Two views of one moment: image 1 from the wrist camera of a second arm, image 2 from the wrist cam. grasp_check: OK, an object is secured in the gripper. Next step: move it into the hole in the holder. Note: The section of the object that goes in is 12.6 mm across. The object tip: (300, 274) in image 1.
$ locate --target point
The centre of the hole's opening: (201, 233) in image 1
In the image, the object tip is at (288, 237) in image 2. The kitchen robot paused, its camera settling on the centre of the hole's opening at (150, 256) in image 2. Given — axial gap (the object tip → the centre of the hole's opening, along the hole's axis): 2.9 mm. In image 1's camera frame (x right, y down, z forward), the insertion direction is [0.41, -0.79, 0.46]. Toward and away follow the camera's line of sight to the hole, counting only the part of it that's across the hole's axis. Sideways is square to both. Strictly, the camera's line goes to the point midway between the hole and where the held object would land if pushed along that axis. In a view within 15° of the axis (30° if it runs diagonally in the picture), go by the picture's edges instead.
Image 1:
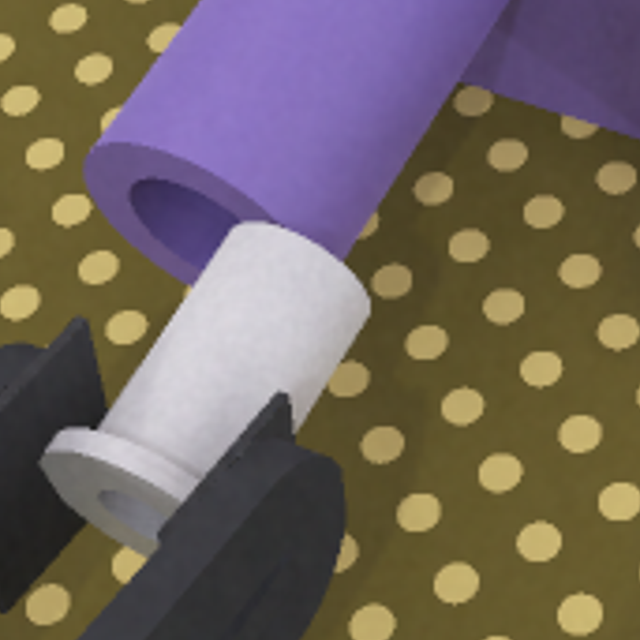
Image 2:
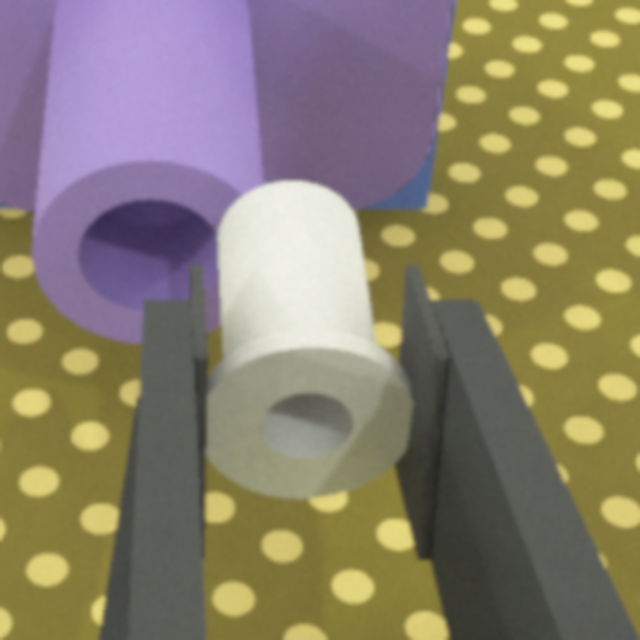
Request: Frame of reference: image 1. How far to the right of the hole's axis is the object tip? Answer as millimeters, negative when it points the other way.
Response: 8.3

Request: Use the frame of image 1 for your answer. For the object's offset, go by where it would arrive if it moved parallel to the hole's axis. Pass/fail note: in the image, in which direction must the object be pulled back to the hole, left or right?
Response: Left

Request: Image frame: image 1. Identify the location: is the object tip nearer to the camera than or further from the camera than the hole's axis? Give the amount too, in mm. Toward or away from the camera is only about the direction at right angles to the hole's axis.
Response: nearer, 10.2 mm

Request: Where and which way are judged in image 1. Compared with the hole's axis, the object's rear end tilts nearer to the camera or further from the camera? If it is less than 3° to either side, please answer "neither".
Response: neither

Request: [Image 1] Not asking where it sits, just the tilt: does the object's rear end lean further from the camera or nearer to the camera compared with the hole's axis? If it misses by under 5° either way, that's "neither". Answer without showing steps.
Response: neither
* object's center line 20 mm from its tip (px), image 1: (167, 479)
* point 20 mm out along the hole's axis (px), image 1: (69, 425)
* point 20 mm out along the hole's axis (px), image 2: (149, 409)
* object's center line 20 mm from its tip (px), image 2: (303, 394)
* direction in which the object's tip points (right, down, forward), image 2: [0.00, -0.66, 0.76]
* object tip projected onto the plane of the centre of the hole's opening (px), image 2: (286, 217)
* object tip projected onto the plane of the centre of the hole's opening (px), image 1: (318, 246)

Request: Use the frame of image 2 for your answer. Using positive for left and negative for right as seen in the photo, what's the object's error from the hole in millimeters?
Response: -12.6 mm
